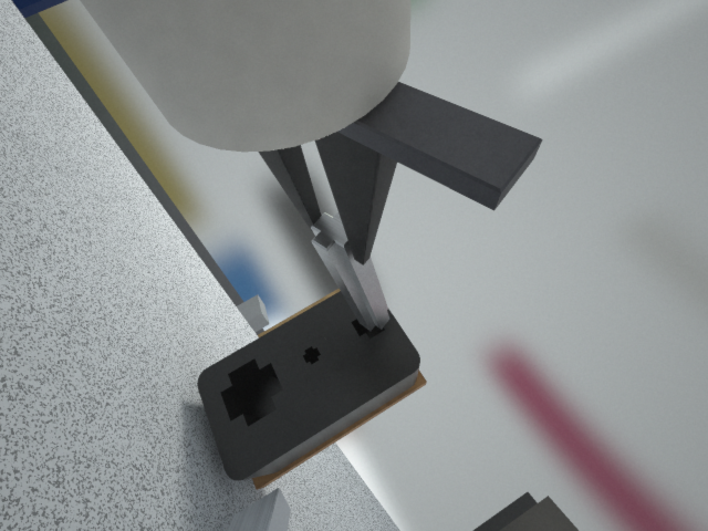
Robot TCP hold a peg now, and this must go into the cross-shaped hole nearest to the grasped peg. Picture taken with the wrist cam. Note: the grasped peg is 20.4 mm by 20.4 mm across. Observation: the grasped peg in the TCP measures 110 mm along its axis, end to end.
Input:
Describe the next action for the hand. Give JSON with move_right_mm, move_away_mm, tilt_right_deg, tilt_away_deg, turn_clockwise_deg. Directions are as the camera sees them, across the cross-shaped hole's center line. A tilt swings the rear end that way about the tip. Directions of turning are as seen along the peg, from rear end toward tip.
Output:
{"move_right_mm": -4.4, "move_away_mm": 0.0, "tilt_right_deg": 5, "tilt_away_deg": -3, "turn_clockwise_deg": 21}
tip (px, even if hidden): [374, 316]
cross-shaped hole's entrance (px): [369, 321]
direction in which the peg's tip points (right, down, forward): [0.21, 0.46, 0.86]
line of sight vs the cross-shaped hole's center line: 19°
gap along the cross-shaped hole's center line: 7 mm
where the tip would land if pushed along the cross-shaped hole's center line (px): [375, 319]
